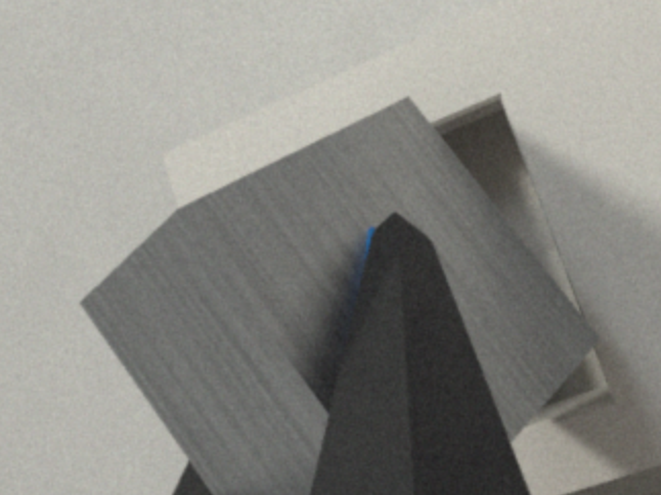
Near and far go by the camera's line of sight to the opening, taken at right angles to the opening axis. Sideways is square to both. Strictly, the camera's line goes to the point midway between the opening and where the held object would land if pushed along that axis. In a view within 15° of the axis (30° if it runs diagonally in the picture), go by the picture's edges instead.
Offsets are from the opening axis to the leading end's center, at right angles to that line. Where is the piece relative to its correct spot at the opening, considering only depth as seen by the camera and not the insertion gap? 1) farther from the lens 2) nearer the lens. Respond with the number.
1
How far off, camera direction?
0.8 mm too far from the camera.
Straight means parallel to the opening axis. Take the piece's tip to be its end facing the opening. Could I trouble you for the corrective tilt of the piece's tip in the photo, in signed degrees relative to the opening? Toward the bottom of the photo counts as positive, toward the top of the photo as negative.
+8°
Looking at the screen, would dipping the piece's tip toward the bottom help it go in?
Yes
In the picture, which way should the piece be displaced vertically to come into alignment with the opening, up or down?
Down
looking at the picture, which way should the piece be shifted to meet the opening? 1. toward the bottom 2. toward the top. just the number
1
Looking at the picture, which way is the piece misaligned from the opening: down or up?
Up
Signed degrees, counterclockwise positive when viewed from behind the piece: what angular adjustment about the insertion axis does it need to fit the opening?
-17
